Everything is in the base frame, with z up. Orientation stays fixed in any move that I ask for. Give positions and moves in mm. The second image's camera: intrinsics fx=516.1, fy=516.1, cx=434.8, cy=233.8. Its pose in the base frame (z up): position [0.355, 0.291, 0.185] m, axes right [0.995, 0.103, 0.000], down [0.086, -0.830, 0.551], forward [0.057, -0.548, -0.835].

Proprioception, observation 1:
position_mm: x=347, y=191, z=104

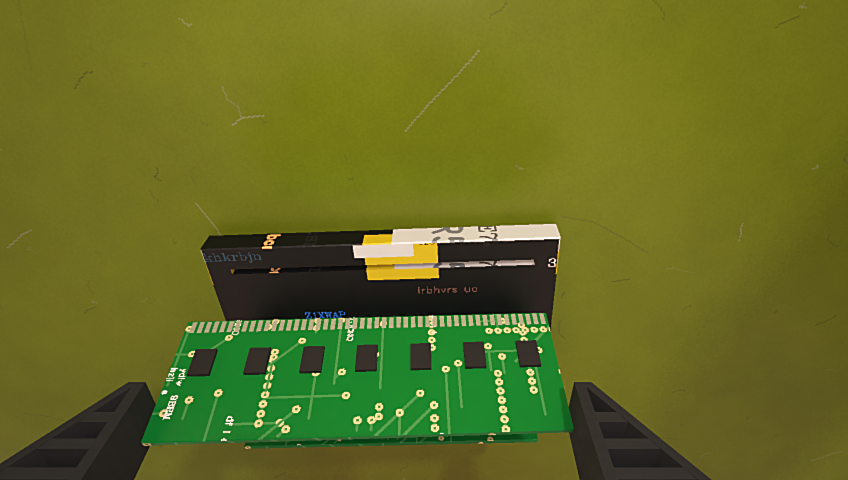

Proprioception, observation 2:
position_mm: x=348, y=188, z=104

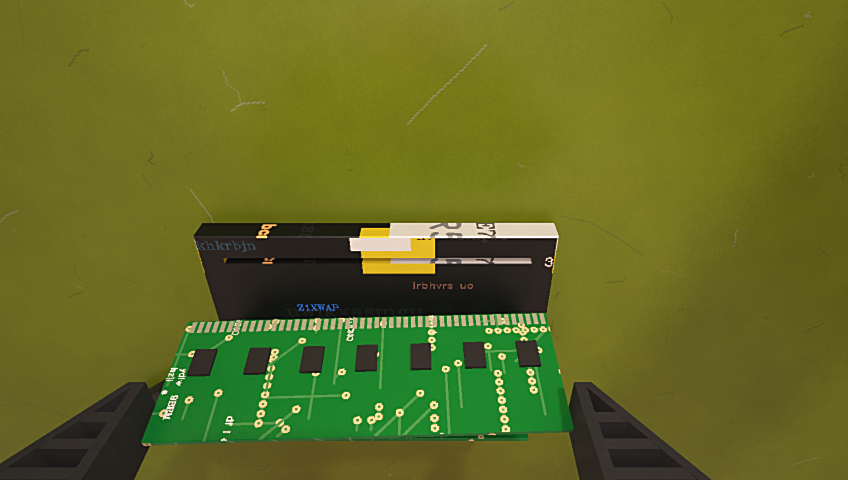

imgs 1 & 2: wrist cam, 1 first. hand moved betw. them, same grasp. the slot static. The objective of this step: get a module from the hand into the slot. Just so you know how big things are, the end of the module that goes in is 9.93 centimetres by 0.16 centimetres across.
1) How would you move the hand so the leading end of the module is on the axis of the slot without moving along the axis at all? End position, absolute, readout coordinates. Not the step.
x=348, y=188, z=104
